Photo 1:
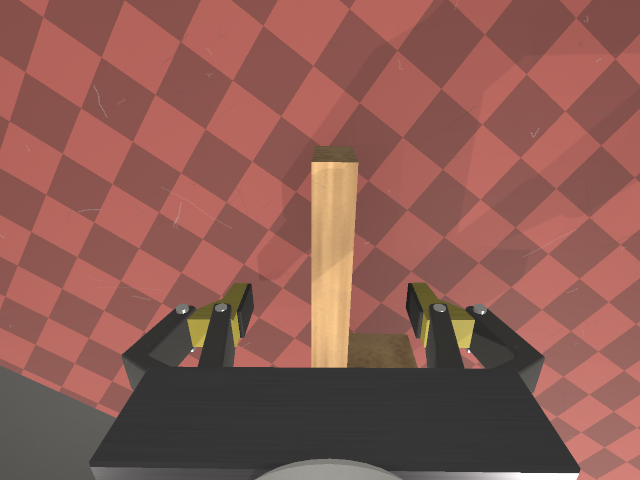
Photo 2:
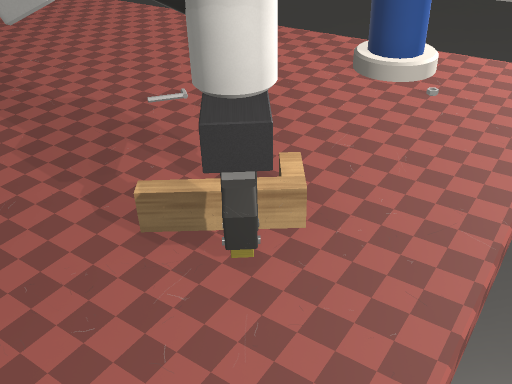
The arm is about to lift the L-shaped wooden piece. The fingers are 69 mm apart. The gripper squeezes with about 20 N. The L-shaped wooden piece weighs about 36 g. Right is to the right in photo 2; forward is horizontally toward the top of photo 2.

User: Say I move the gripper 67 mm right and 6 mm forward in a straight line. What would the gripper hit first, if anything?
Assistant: The L-shaped wooden piece
